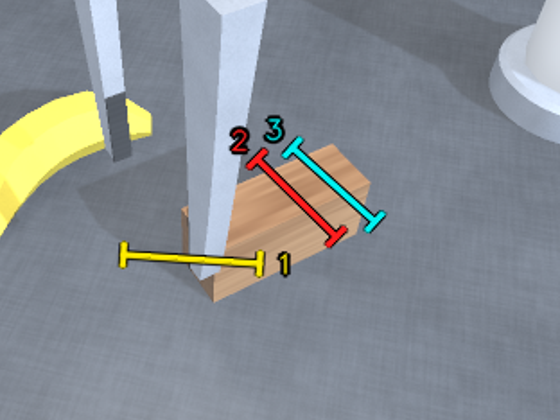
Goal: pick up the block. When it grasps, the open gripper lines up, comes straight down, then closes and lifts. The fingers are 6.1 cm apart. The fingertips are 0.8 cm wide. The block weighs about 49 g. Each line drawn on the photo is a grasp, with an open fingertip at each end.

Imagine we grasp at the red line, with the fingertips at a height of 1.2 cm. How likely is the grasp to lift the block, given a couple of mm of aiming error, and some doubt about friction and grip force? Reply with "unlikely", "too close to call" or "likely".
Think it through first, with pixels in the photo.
Open fingertips: (257, 158) and (336, 236)
Way in: clear.
The fingers overlap it by 2.4 cm from their tips.
Width at the pads: 2.8 cm
Once gripped, the pads press on it about 5° from head-on.
Weight: about 49 g
Center of mass: (273, 222), 2.2 cm horizontally from the middle of where it's gripped
The pads can hold that.
Answer: likely
